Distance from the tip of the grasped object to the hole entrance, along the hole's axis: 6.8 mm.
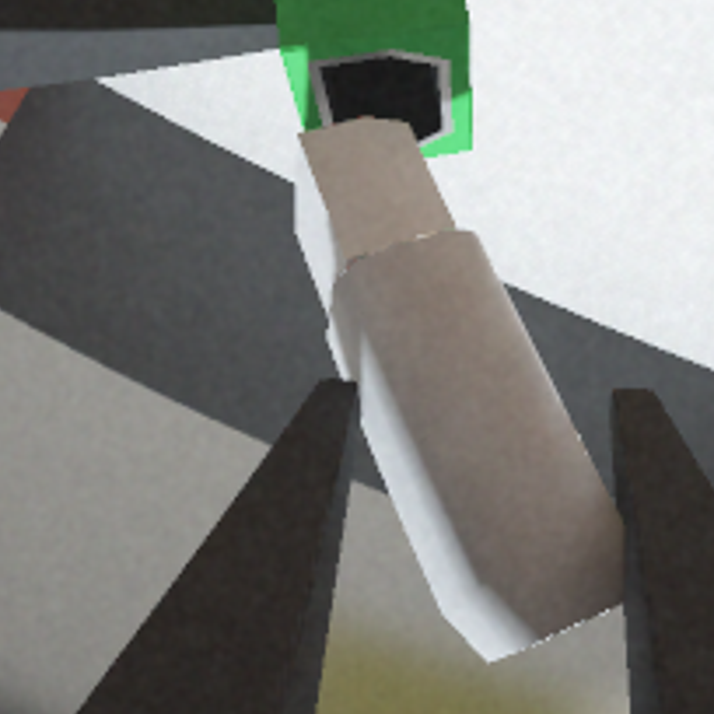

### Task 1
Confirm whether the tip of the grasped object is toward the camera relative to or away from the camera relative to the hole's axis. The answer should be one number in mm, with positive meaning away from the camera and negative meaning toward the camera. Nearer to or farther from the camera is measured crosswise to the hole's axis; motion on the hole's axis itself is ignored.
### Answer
0.4

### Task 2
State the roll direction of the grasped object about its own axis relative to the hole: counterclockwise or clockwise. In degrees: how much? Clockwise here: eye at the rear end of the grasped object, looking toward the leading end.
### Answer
10.5° clockwise

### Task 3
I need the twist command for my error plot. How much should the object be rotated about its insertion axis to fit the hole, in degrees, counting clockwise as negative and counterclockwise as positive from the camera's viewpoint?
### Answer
10.5°

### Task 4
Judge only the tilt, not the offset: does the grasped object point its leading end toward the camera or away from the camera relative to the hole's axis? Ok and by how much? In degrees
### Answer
1.1° away

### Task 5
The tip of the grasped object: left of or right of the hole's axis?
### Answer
left

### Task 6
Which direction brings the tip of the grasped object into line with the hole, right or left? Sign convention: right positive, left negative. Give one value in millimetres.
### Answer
4.9

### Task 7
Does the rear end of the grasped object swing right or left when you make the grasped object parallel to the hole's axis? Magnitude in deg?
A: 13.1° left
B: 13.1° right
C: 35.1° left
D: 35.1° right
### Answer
A

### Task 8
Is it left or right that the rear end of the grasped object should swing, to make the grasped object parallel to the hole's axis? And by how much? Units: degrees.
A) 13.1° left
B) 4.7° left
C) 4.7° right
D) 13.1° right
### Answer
A

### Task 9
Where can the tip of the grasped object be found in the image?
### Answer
[348, 169]

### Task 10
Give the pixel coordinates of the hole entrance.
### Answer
[385, 107]

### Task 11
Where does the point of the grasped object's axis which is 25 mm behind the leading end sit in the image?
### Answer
[439, 380]

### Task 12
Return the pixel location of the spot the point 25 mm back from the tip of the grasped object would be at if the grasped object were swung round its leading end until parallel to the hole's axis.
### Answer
[380, 397]

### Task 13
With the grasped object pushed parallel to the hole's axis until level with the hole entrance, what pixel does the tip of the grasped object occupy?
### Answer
[341, 115]

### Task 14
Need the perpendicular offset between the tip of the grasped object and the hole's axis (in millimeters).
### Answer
4.9

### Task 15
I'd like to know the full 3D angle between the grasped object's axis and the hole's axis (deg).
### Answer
13.2
